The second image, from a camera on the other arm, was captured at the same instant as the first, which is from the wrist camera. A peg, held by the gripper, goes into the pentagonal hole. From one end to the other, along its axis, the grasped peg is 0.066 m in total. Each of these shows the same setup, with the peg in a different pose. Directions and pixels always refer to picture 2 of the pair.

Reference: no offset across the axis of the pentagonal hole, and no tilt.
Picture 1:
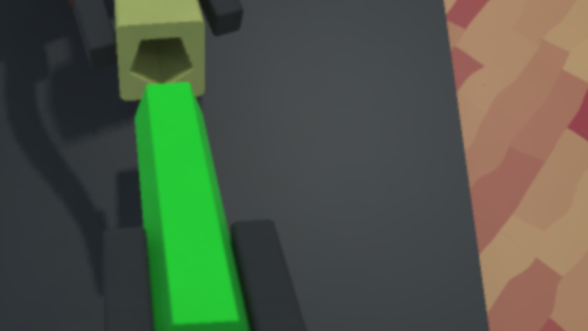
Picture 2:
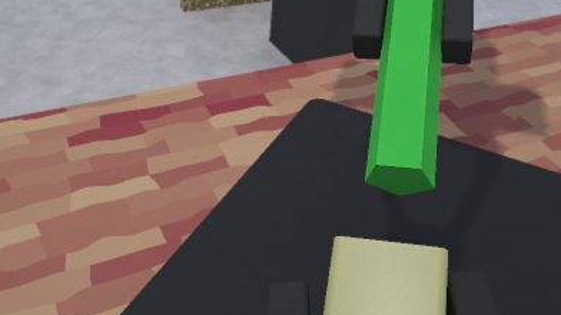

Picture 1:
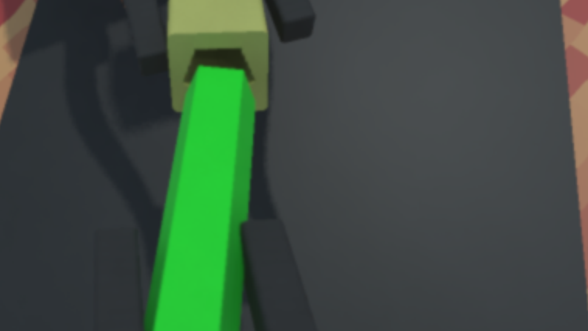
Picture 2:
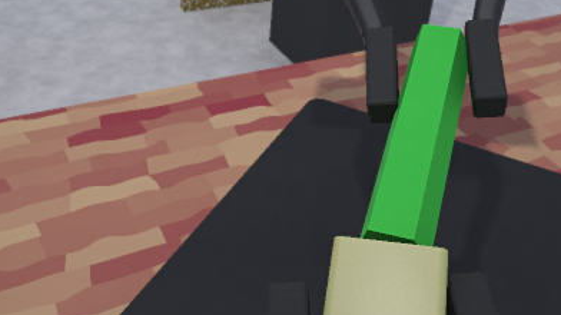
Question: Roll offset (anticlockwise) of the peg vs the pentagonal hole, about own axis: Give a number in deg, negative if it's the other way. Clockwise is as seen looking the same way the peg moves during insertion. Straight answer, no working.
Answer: -3
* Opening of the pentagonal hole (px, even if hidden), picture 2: (391, 261)
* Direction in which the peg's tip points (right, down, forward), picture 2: [-0.30, 0.74, -0.60]
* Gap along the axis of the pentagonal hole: 4 mm

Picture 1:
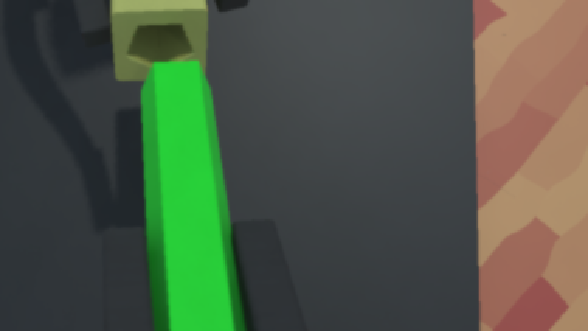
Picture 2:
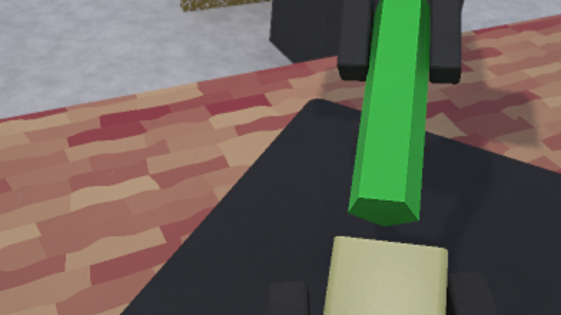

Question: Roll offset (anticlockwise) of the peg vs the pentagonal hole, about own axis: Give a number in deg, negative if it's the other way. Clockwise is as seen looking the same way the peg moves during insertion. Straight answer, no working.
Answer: 0
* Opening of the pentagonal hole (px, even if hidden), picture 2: (391, 261)
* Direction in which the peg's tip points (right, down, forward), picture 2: [-0.16, 0.80, -0.58]
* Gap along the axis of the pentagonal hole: 12 mm

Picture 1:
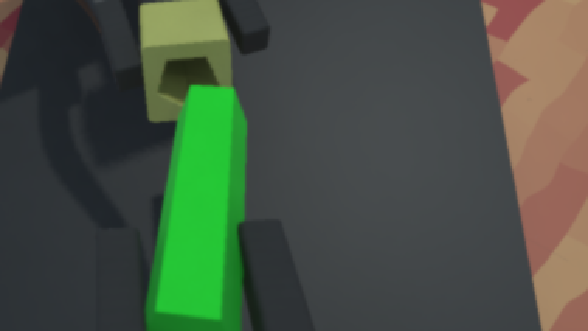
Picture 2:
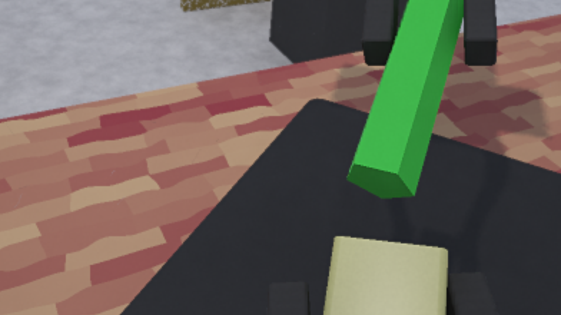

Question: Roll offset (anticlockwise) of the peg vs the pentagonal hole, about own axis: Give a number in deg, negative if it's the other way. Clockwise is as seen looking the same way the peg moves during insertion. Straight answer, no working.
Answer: -3
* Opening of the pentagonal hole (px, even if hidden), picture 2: (391, 261)
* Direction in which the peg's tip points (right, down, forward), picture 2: [-0.34, 0.78, -0.53]
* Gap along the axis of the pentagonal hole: 18 mm
